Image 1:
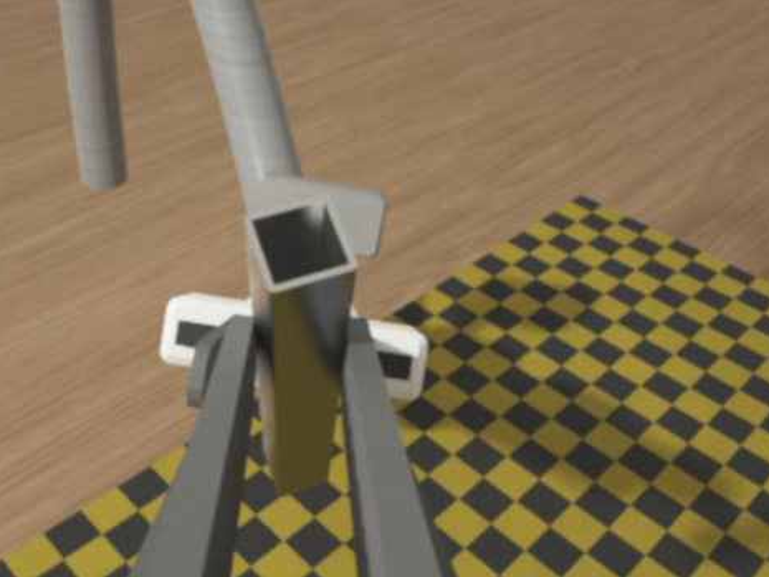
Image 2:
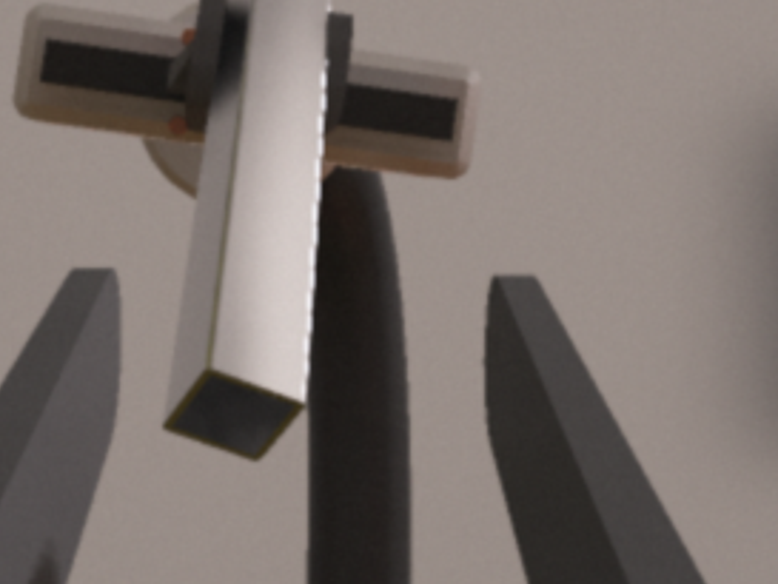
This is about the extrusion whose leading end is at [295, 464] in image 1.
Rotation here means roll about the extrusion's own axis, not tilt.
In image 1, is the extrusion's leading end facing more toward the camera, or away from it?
away
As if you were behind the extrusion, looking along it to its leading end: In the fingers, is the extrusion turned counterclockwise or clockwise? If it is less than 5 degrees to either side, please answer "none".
counterclockwise
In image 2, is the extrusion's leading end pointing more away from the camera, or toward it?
toward
